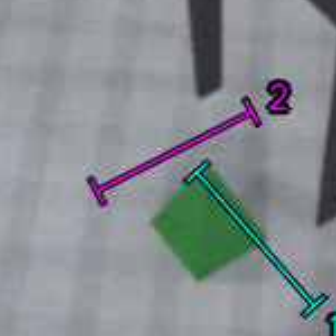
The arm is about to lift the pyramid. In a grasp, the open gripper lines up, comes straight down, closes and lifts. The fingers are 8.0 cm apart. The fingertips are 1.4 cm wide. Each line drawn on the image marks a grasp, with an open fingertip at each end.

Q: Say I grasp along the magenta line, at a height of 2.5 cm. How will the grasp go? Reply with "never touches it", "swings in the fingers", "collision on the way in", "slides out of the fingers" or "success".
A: never touches it
